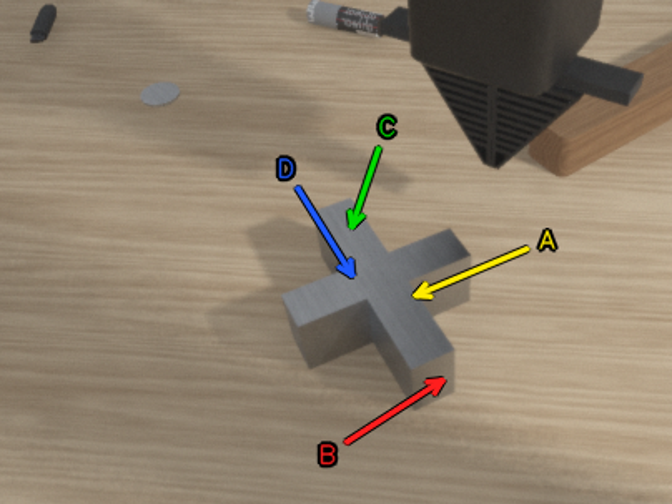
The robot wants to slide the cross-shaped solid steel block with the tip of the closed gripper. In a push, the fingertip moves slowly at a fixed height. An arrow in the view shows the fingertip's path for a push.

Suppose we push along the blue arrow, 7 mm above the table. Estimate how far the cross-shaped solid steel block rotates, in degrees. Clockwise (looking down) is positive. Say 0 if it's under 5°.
0
